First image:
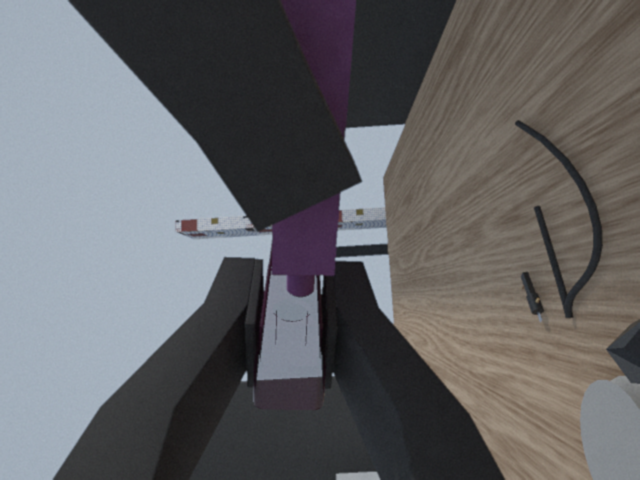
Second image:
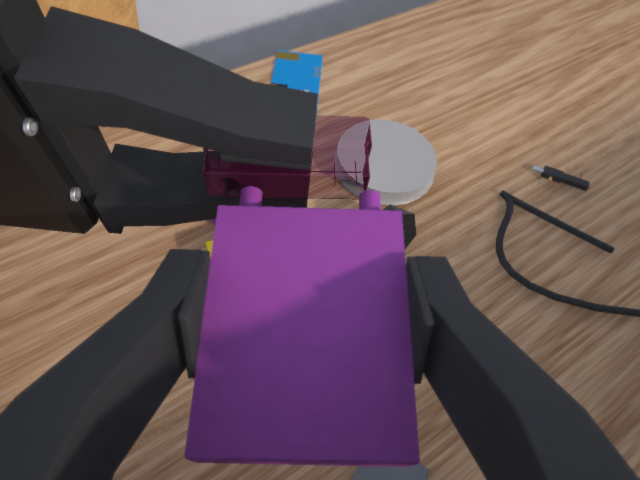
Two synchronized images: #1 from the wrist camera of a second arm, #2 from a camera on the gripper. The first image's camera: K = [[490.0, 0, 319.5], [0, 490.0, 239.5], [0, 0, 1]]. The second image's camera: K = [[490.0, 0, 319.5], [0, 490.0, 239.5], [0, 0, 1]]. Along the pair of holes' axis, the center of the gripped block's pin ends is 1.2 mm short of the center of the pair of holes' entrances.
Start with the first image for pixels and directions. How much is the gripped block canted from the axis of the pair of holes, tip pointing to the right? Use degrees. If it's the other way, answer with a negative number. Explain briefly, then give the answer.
Tip at (298, 252)
50 mm back along its center line: (305, 58)
If it were straight, that would be at (305, 57)
The difference has a component of 0.3 px to the left
At about 4.44 px/mm, that's 0.3 / 4.44 = 0.1 mm
Its tail end leans asin(0.1 / 50) = 0° that way
Answer: 0
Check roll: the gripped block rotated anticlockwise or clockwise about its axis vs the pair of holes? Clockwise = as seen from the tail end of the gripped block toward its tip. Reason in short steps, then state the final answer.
Across its tip, its midline runs from (286, 252) to (309, 252)
Matched to the pair of holes, that would run from (286, 251) to (310, 252)
So it's rolled about 2° anticlockwise
Answer: Anticlockwise
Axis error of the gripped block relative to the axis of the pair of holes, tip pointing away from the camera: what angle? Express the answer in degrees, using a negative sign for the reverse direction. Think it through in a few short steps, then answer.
If it were straight, the gripped block would be seen about 63° from end-on
It's seen about 60° from end-on
Its tail end leans 63 - 60 = 3° nearer to the camera, so its tip points further from the camera
Answer: +3
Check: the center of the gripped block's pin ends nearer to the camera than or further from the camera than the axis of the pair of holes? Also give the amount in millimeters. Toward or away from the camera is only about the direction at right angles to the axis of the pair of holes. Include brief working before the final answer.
The first image: tip at (298, 252), pair of holes at (293, 269)
The second image: tip at (310, 192), pair of holes at (287, 187)
Let g be the gap along the axis, d the offset away from the first image's camera, and s the offset to the right in the first image
s ≈ 1.0 mm
In the first image it looks 4.7 mm out along the axis: 0.87 g + 0.49 d = 4.7
In the second image it looks 7.3 mm across the axis (right is positive): 1.0 d - 0.01 s = 7.3
Solving: g = 1.3 mm, d = 7.3 mm
Answer: Further, 7.3 mm
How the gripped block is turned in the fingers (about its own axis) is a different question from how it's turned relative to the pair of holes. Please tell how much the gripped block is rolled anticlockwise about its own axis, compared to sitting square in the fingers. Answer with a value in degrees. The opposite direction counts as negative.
0
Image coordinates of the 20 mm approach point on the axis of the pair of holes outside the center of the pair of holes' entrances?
(296, 197)
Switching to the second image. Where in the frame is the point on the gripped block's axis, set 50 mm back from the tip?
(306, 350)
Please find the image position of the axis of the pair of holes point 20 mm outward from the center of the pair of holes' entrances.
(287, 244)
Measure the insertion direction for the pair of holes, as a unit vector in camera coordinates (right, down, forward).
[-0.03, -0.88, 0.47]
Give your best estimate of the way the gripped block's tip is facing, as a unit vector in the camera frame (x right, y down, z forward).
[0.02, -0.88, 0.47]
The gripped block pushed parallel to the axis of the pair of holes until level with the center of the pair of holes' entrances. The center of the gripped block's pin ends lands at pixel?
(310, 189)
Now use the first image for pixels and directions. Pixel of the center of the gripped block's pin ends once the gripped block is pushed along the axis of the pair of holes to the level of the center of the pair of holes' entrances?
(298, 256)
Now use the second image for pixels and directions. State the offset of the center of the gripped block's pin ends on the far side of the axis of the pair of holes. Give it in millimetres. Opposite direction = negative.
+1.3
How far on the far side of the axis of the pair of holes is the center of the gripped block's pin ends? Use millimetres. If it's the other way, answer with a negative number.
+1.3
